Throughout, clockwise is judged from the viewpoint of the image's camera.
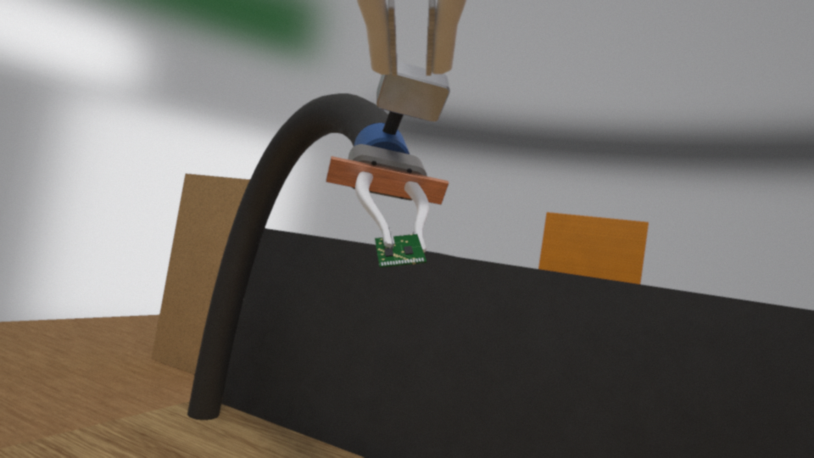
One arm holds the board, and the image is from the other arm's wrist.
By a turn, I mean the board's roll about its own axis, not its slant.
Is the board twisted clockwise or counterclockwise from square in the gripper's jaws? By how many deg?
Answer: Counterclockwise, 18°

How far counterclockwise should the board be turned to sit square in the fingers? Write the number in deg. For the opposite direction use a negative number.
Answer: -18
